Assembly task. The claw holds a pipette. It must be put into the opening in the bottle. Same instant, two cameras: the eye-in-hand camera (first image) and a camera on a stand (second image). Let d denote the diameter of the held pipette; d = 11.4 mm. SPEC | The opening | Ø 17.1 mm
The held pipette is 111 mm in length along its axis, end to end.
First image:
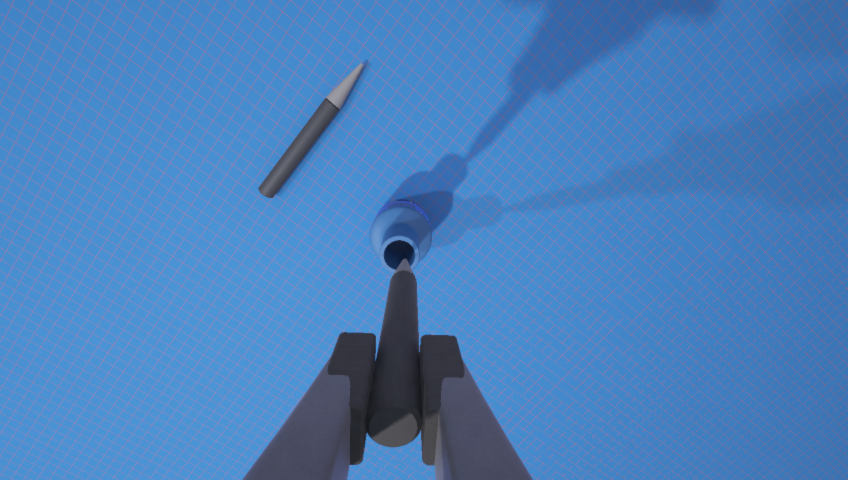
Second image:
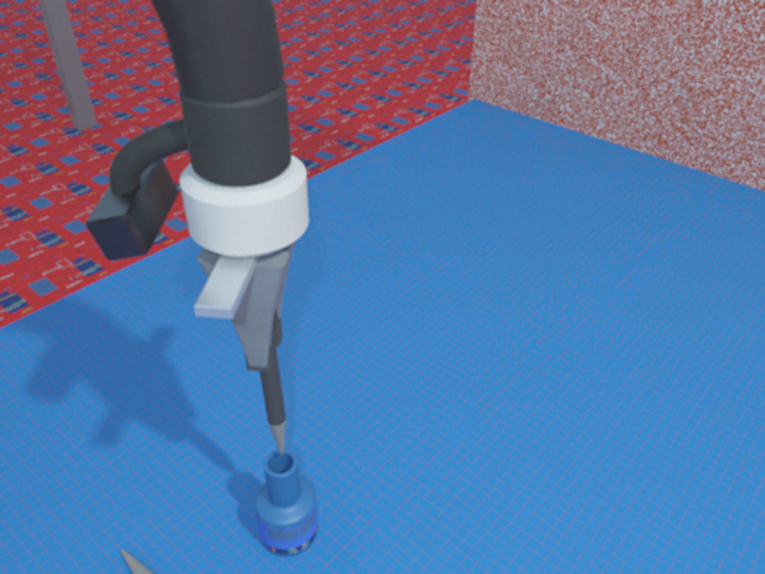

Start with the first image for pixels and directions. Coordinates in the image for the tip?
(404, 260)
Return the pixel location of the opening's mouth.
(399, 255)
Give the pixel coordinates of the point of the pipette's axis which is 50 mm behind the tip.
(402, 300)
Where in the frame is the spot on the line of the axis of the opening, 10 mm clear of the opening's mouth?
(399, 261)
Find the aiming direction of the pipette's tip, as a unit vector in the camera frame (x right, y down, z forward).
[-0.03, -0.23, 0.97]
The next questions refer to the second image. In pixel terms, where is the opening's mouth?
(280, 462)
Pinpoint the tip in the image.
(281, 452)
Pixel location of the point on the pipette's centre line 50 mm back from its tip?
(273, 399)
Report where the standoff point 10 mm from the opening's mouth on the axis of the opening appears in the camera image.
(279, 452)
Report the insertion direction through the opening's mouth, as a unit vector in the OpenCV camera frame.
[-0.02, 0.80, 0.60]
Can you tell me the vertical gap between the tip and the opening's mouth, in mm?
7 mm
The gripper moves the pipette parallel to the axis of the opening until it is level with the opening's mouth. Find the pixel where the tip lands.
(282, 459)
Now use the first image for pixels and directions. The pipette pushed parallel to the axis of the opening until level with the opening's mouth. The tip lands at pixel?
(405, 257)
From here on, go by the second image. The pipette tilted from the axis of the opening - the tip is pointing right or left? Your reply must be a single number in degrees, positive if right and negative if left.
1
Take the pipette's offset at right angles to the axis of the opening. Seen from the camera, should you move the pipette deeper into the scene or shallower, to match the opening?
Shallower
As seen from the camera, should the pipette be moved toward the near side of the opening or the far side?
near
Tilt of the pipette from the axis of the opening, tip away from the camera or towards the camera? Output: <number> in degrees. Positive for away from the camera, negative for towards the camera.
1
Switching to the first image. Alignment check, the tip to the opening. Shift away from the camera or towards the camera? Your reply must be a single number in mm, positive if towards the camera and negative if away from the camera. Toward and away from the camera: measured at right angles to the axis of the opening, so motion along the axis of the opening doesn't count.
1
